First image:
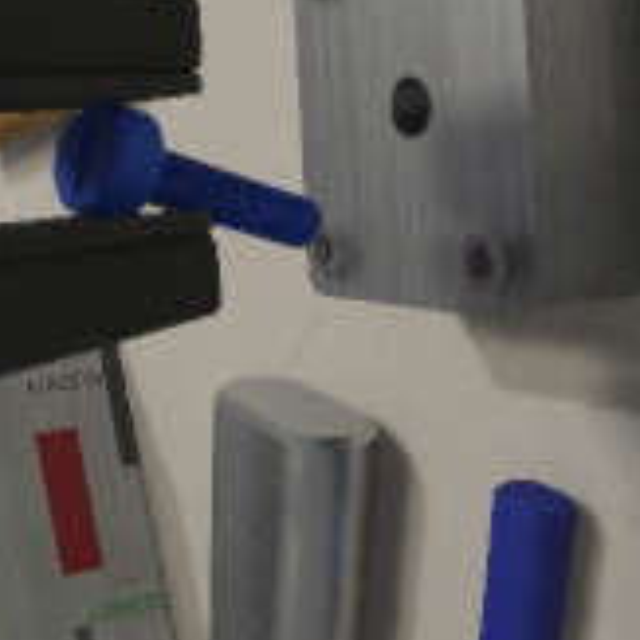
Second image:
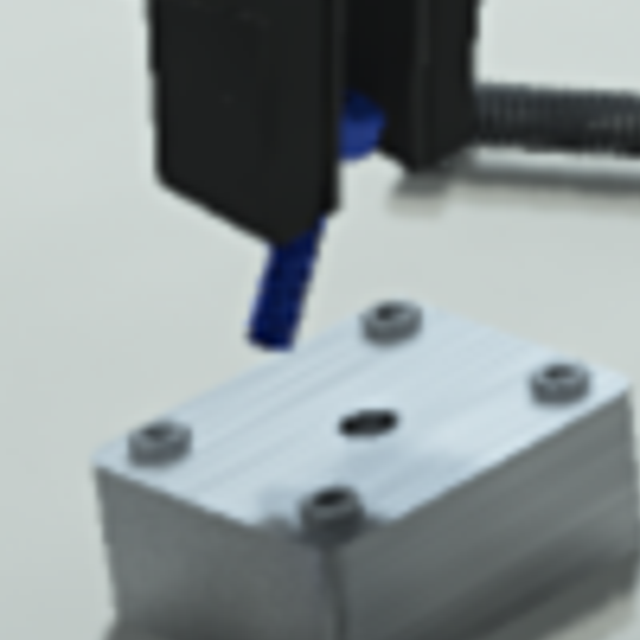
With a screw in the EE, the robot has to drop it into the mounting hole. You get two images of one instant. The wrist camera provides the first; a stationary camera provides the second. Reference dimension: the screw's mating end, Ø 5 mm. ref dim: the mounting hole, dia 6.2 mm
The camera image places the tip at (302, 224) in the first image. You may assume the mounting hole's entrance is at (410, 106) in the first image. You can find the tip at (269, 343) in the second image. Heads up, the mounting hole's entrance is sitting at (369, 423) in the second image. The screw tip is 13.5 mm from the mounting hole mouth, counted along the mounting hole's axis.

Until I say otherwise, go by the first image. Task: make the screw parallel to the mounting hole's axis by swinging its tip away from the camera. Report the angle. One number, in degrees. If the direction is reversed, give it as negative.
-11.2

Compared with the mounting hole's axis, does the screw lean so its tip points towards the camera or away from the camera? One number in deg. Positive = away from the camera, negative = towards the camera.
+11.2

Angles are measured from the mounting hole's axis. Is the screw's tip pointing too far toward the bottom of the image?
Yes

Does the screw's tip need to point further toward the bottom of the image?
No

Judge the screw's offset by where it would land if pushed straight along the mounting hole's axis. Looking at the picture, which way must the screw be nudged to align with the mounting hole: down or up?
Up

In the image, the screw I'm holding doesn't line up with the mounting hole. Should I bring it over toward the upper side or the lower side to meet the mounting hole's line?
upper
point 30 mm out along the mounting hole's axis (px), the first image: (140, 120)
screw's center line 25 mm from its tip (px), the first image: (89, 155)
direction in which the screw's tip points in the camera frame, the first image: [0.69, 0.25, 0.68]
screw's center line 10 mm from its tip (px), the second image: (294, 249)
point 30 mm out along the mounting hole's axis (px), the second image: (332, 150)
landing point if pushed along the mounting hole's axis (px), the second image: (286, 466)
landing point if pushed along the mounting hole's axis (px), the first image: (413, 211)

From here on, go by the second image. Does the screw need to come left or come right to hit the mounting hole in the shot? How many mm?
Right, 8 mm

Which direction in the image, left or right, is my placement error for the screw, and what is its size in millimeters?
Left, 8 mm
